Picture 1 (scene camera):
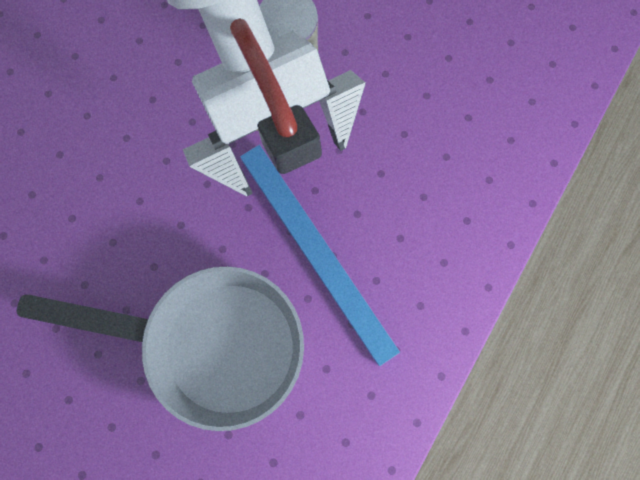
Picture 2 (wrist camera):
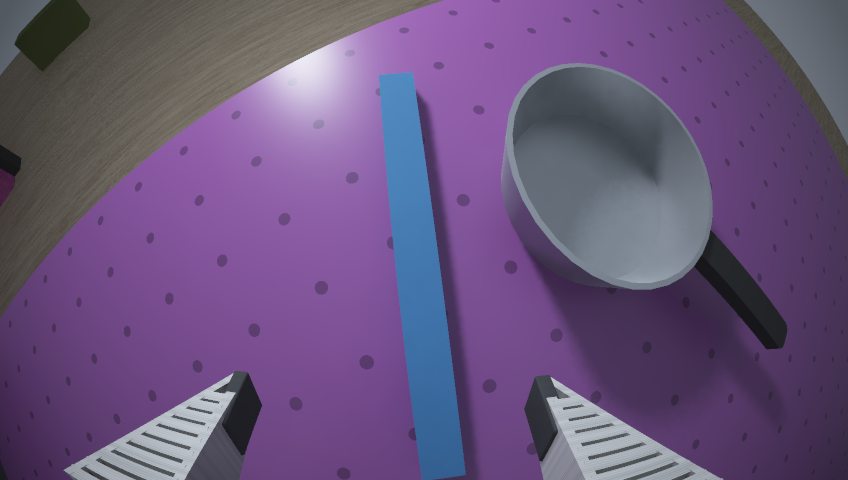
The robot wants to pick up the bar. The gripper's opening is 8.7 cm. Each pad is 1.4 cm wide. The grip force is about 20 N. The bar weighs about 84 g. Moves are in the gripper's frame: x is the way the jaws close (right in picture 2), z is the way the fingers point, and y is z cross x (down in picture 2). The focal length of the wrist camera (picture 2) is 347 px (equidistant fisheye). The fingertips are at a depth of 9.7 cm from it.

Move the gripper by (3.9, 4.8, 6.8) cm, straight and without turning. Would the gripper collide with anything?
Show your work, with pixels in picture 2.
Path of the gripper's tip: (389, 399) to (470, 356)
Height above the table: 9.4 cm to 1.1 cm
Nothing is in the way.
Answer: No

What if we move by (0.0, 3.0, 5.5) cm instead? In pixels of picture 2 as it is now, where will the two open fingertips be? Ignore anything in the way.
(308, 346) and (487, 347)

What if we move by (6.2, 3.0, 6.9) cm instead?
(433, 329) and (587, 322)

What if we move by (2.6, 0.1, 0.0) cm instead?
(332, 398) and (597, 385)

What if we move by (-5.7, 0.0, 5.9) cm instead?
(198, 286) and (366, 293)
